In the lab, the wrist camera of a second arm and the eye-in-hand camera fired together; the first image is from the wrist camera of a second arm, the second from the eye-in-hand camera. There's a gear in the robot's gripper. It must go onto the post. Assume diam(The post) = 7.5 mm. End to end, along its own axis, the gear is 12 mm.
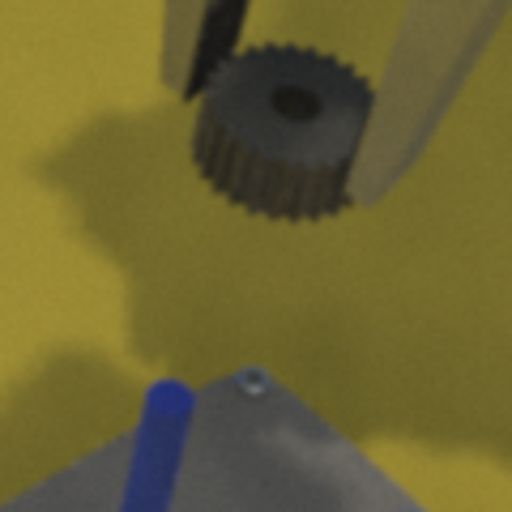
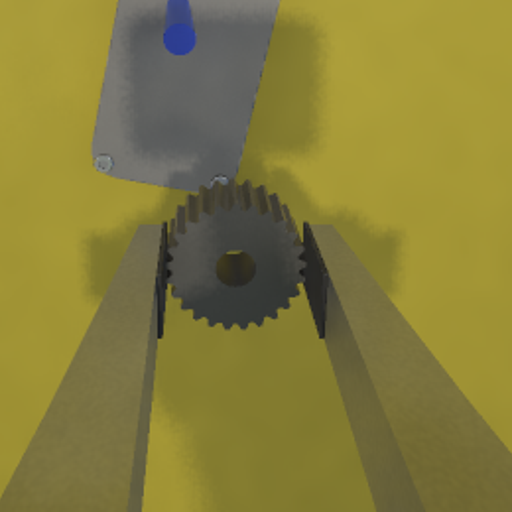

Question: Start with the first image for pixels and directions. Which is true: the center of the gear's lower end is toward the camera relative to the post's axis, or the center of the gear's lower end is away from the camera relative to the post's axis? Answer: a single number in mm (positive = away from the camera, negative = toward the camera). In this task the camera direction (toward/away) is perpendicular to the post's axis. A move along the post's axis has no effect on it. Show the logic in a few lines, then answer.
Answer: Leading end at [278, 159], post at [170, 397]
Gap along the axis ≈ 13.3 mm
Pushed straight on, it lands at [262, 220]
Its miss has a component of 193.4 px away from the camera
Scale that way ≈ 4.45 px/mm
Offset = 193.4 / 4.45 = 43.5 mm
=> 43.5
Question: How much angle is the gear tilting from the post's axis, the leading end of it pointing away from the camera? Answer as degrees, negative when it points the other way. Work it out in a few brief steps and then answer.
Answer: If it were straight, the gear would be seen about 50° from end-on
It's seen about 49° from end-on
Its tail end leans 50 - 49 = 1° toward the camera, so its leading end points away from the camera
=> 1
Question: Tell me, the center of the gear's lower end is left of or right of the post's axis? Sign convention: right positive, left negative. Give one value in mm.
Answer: 7.3
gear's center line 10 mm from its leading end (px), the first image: [293, 112]
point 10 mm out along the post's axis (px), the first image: [181, 352]
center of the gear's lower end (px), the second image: [232, 237]
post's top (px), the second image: [179, 39]
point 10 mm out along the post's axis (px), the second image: [180, 48]
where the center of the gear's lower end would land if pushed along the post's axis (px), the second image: [226, 208]
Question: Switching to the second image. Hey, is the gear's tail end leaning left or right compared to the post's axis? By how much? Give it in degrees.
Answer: left, 2°
